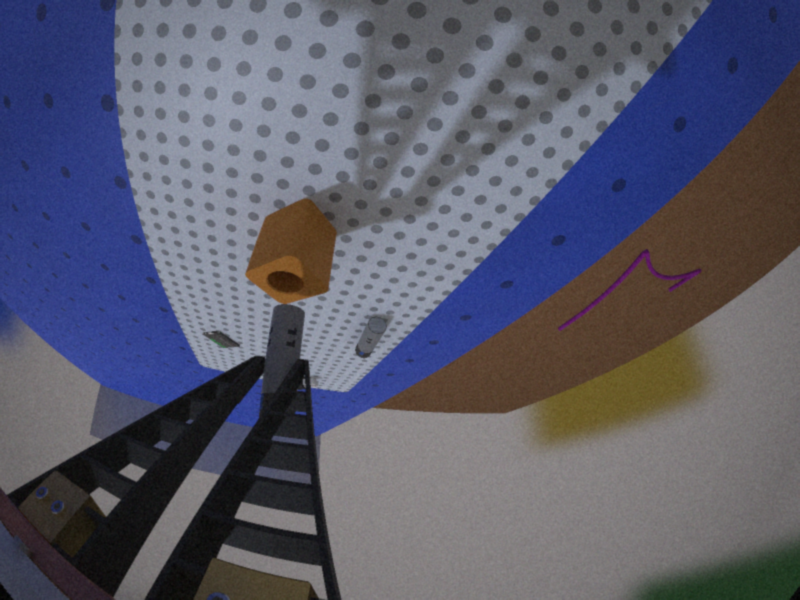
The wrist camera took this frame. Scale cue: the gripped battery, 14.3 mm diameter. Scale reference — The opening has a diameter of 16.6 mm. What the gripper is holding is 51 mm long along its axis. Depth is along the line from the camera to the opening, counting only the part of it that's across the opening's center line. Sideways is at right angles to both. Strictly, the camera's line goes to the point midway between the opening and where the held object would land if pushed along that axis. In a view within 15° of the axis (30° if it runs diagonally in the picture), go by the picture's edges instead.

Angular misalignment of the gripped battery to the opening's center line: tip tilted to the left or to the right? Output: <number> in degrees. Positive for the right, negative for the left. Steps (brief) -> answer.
Tip at x=289, y=310
30 mm back along its center line: x=280, y=378
If it were straight, that would be at x=278, y=377
The difference has a component of 2.3 px to the right
At about 2.49 px/mm, that's 2.3 / 2.49 = 0.9 mm
Its tail end leans asin(0.9 / 30) = 2° that way, so its tip points to the left
Final answer: -2
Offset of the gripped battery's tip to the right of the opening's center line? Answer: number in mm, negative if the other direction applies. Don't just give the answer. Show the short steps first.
Tip at x=289, y=310, opening at x=285, y=283
Gap along the axis ≈ 10.7 mm
Pushed straight in, it lands at x=293, y=290
Its miss has a component of 9.3 px to the right
Scale that way ≈ 2.21 px/mm
Offset = 9.3 / 2.21 = 4.2 mm
Final answer: 4.2
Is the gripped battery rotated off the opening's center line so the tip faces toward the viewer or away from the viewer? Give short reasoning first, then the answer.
If it were straight, the gripped battery would be seen about 62° from end-on
It's seen about 66° from end-on
Its tail end leans 66 - 62 = 4° away from the viewer, so its tip points toward the viewer
Final answer: toward
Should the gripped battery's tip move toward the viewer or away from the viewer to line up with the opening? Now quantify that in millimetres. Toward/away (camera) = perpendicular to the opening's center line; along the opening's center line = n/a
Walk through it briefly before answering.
Tip at x=289, y=310, opening at x=285, y=283
Gap along the axis ≈ 10.7 mm
Pushed straight in, it lands at x=293, y=290
Its miss has a component of 5.3 px away from the viewer
Scale that way ≈ 1.21 px/mm
Offset = 5.3 / 1.21 = 4.4 mm
Final answer: toward, 4.4 mm
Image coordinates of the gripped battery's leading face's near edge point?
x=290, y=304
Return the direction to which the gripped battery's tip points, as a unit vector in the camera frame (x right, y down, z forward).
[-0.02, -0.87, 0.49]
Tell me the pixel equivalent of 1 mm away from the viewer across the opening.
1.2
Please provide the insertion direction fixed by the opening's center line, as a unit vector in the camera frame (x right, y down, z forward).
[-0.02, -0.83, 0.56]
